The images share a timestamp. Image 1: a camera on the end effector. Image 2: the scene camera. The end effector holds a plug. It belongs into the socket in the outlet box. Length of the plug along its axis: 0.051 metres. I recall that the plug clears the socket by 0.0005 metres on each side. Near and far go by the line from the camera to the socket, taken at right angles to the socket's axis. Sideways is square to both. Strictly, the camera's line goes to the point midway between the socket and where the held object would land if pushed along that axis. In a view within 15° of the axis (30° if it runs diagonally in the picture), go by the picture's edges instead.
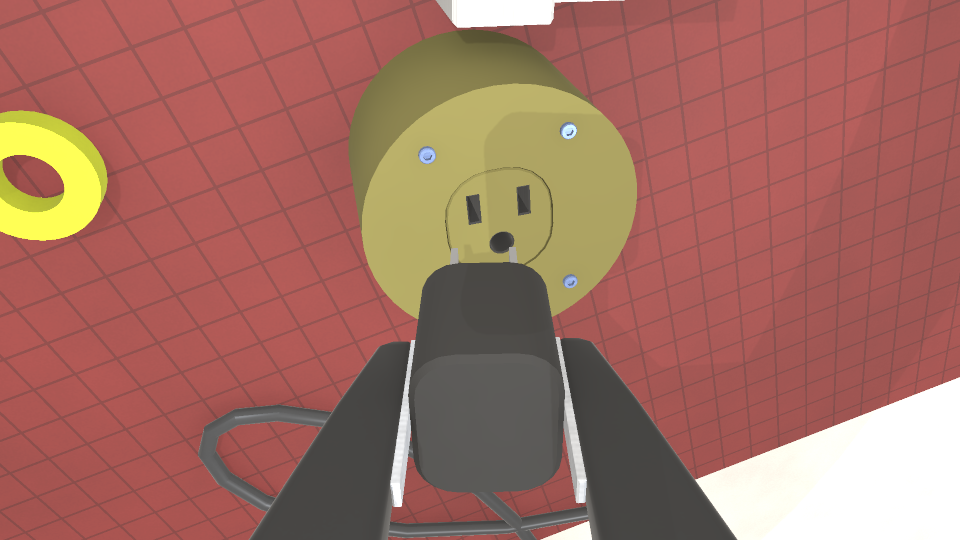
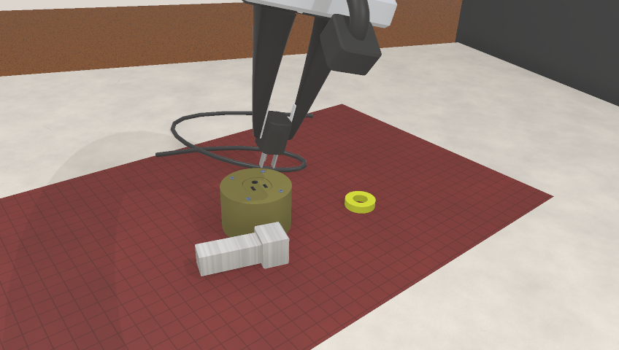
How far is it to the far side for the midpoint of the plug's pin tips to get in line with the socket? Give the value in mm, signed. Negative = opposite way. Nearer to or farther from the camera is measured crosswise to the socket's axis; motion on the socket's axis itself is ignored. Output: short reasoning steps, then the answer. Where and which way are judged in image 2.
Image 2: leading end at x=264, y=163, socket at x=257, y=184
Image 1: leading end at x=484, y=279, socket at x=500, y=222
Let g be the gap along the axis, d the offset away from image 2's camera, and s the offset to the right in image 2
s ≈ 8.0 mm
In image 2 it looks 20.4 mm out along the axis: 0.87 g + 0.5 d = 20.4
In image 1 it looks -9.0 mm across the axis (right is positive): -0.67 d - 0.75 s = -9.0
Solving: g = 20.9 mm, d = 4.5 mm
=> -4.5

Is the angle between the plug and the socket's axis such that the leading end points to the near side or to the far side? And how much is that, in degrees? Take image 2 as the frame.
far side, 2°

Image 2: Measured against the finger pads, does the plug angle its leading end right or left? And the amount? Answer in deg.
0°

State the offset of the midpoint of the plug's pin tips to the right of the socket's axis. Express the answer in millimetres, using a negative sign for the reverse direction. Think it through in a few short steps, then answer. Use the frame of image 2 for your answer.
Leading end at x=264, y=163, socket at x=257, y=184
Gap along the axis ≈ 21.0 mm
Pushed straight in, it lands at x=265, y=182
Its miss has a component of 8.1 px right
Scale that way ≈ 1.01 px/mm
Offset = 8.1 / 1.01 = 8.0 mm
=> 8.0

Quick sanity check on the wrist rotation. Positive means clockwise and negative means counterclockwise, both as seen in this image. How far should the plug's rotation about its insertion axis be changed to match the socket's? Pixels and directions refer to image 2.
-4°

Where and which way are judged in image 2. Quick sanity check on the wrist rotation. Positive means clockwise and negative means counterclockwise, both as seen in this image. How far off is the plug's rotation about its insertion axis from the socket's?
4°
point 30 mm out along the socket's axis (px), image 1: x=534, y=290
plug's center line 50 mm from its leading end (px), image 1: x=487, y=427
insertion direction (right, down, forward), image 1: [-0.22, -0.55, 0.81]
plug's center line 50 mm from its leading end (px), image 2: x=277, y=118
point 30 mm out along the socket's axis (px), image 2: x=256, y=157
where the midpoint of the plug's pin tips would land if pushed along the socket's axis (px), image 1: x=465, y=233
